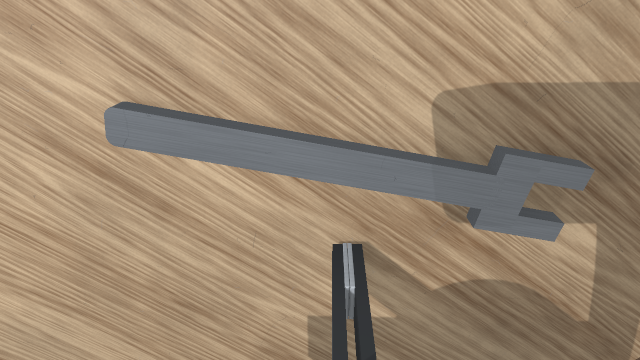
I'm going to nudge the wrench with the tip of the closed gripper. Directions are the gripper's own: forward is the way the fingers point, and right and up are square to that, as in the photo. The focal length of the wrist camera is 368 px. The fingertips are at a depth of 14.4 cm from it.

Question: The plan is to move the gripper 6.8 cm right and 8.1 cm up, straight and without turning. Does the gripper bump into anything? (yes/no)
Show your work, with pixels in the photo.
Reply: Path of the gripper's tip: (346, 257) to (592, 35)
Height above the table: 0.4 cm to 0.4 cm
After 2.8 cm, a finger hits the wrench at (418, 198).
Answer: yes

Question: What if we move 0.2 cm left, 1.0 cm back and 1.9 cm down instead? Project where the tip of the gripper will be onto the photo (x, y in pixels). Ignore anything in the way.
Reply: (341, 314)
